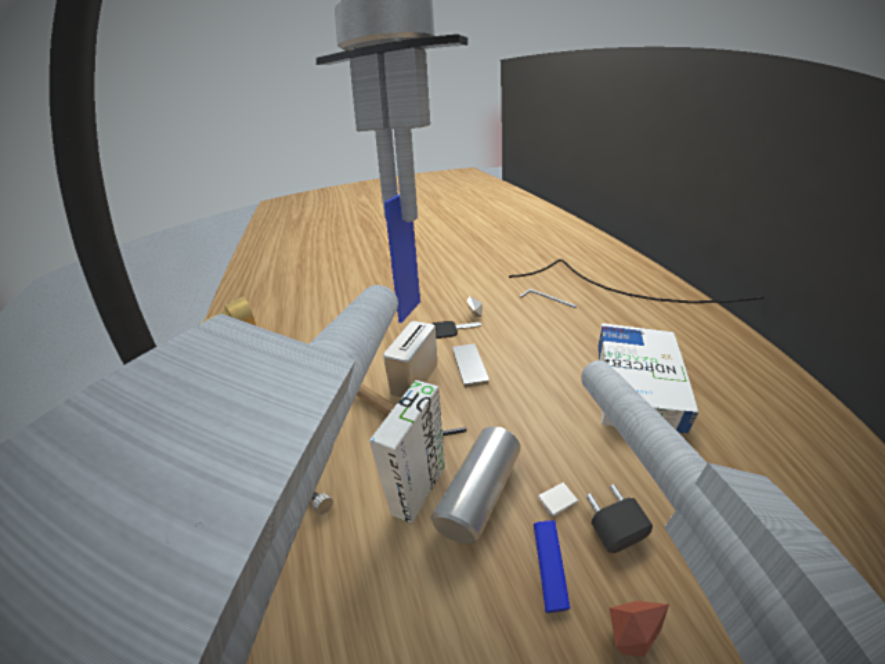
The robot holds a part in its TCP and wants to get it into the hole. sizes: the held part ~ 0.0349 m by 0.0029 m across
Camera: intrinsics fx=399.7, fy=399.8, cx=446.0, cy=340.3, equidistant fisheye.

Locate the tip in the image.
(410, 312)
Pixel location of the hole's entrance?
(412, 335)
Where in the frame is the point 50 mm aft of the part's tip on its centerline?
(404, 255)
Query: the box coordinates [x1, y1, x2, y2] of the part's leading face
[398, 301, 420, 323]
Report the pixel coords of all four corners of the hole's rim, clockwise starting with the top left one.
(419, 324), (423, 325), (405, 347), (401, 346)
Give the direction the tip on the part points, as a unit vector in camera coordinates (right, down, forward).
[0.05, 0.82, 0.58]
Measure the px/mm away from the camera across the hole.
0.7
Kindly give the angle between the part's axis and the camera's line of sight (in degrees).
59.4 degrees
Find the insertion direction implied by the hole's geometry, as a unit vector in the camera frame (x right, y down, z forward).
[0.05, 0.82, 0.58]
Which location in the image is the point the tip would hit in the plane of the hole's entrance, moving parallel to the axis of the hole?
(412, 335)
